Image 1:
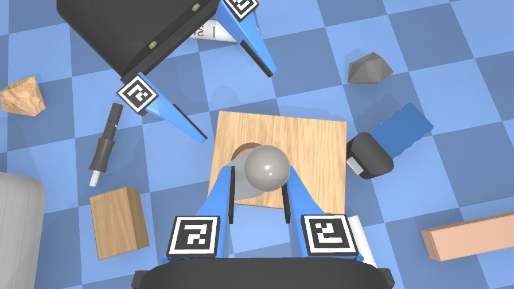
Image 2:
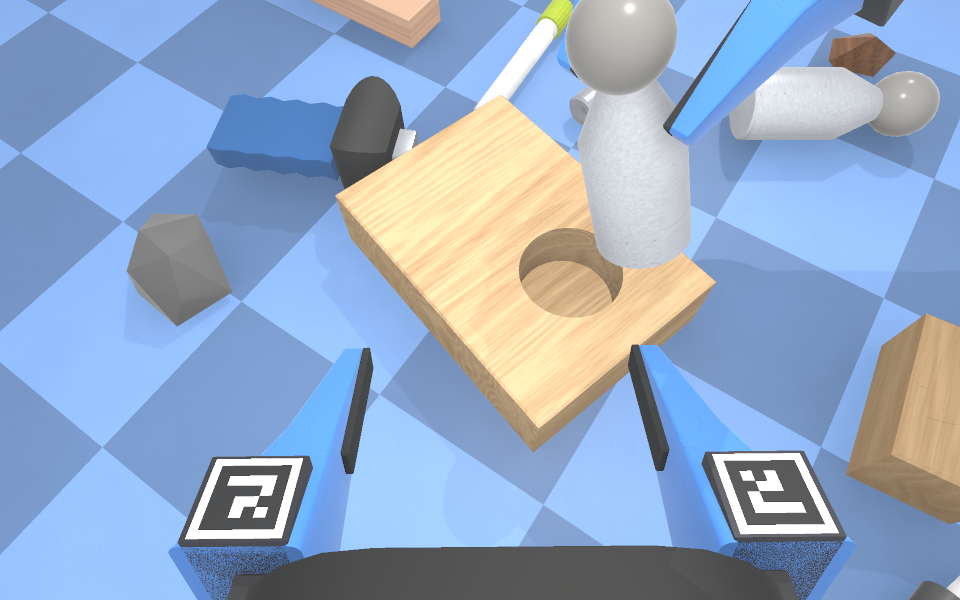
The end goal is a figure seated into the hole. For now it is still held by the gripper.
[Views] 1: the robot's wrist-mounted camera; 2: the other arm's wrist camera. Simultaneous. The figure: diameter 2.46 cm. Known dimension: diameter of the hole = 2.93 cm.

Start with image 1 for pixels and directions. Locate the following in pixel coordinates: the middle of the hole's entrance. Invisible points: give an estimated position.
(251, 162)
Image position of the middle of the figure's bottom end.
(235, 181)
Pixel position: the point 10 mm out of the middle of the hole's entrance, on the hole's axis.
(251, 159)
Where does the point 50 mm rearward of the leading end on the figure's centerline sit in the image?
(262, 169)
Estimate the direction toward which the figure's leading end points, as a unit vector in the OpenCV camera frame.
[-0.31, 0.23, 0.92]
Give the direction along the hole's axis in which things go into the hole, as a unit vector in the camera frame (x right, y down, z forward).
[0.04, 0.24, 0.97]
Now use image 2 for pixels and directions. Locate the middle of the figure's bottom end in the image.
(642, 236)
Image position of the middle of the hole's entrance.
(570, 271)
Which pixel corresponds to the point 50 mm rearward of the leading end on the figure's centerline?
(623, 62)
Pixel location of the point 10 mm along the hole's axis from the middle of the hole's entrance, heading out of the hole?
(575, 252)
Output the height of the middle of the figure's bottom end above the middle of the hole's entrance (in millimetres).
13 mm
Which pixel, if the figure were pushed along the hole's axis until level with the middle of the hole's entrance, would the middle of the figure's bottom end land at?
(633, 261)
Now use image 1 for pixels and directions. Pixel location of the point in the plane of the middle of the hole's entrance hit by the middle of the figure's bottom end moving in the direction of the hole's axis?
(236, 183)
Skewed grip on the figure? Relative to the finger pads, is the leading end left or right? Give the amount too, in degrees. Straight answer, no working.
Left, 19 degrees
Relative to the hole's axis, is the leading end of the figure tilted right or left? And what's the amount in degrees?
Left, 20 degrees
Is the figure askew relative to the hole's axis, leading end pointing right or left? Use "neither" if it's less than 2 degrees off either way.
Left
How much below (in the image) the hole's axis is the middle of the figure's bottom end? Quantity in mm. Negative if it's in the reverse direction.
15
